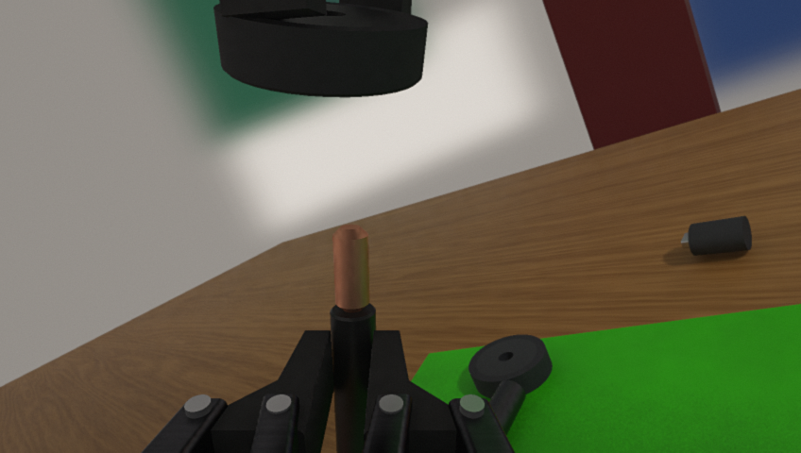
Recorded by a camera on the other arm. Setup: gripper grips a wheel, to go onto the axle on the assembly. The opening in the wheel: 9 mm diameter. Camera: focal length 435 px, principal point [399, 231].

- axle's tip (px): [350, 226]
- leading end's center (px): [325, 70]
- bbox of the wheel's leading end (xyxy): [222, 49, 421, 98]
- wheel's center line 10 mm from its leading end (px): [325, 23]
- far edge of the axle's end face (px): [349, 224]
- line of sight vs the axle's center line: 75 deg
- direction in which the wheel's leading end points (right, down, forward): [-0.08, 0.84, 0.54]
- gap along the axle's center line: 36.3 mm
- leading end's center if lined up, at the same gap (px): [345, 67]
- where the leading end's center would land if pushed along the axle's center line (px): [332, 220]
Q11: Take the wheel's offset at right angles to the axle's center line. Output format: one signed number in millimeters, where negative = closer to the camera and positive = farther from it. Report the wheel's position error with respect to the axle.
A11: 7.3
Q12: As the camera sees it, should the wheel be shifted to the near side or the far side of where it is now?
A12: the near side
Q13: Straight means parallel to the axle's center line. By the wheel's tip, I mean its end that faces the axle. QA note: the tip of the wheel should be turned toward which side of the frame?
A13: Right
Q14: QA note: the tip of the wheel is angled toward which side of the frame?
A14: Left
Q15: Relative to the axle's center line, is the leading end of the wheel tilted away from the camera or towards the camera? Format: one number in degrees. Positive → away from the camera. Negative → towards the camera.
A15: +17
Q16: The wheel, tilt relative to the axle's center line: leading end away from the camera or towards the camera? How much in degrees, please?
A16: away, 17 deg
